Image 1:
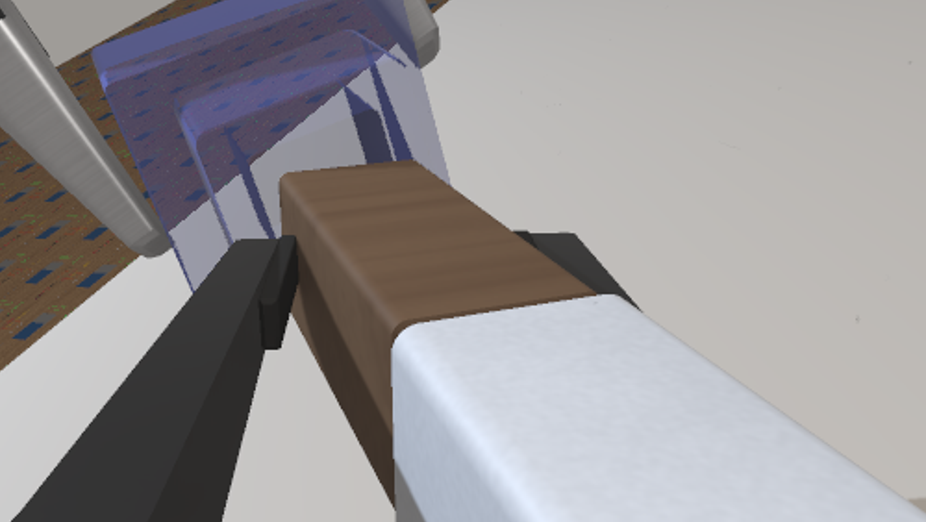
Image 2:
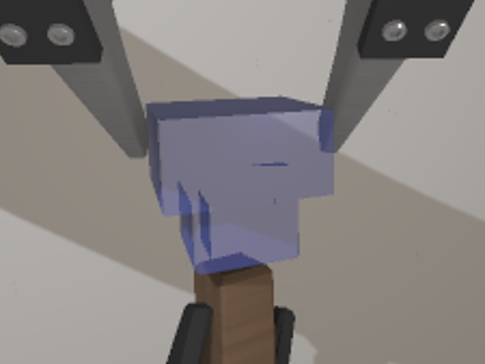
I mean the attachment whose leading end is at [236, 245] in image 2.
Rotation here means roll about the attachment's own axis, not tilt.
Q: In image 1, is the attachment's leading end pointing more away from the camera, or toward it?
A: Toward
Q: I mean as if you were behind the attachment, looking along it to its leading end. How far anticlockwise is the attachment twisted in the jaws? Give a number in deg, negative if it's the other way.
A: 15
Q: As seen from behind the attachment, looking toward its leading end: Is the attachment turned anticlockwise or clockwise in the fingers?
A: Anticlockwise
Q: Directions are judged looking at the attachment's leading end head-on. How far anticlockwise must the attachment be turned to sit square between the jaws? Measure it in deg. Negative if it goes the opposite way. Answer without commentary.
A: 15
